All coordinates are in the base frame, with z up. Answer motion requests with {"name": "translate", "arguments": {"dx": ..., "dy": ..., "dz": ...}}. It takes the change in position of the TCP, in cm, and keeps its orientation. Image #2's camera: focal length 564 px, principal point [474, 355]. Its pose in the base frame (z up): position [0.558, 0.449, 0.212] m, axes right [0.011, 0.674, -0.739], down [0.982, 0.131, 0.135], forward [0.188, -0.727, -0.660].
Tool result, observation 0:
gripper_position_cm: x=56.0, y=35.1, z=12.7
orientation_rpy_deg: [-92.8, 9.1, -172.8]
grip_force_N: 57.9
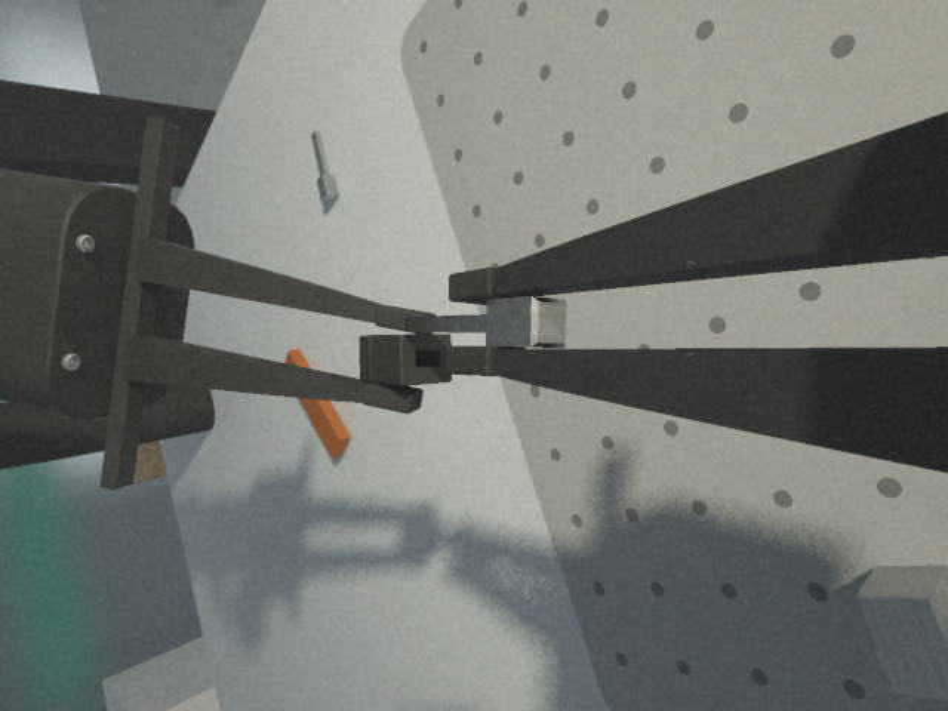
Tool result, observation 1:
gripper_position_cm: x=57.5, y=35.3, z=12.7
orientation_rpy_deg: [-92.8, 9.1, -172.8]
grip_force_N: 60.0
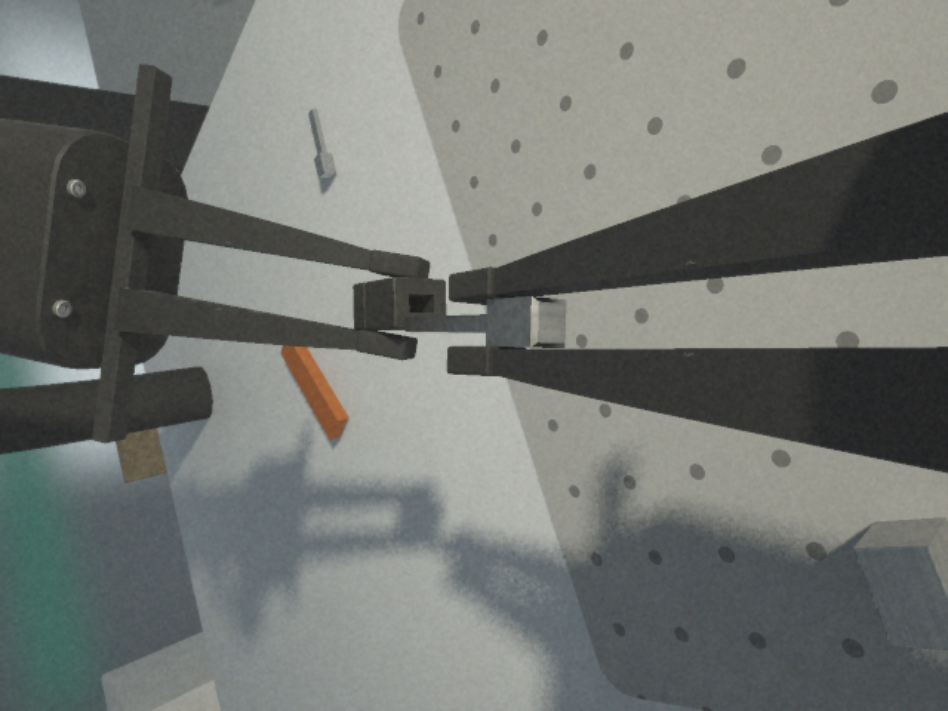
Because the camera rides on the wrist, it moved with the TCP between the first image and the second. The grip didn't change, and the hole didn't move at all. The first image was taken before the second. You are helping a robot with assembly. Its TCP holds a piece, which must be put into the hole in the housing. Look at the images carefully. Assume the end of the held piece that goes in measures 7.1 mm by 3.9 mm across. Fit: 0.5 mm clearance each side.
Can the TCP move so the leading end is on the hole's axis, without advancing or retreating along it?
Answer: {"name": "translate", "arguments": {"dx": -0.6, "dy": 0.0, "dz": -0.4}}
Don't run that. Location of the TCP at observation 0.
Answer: x=56.0, y=35.1, z=12.7
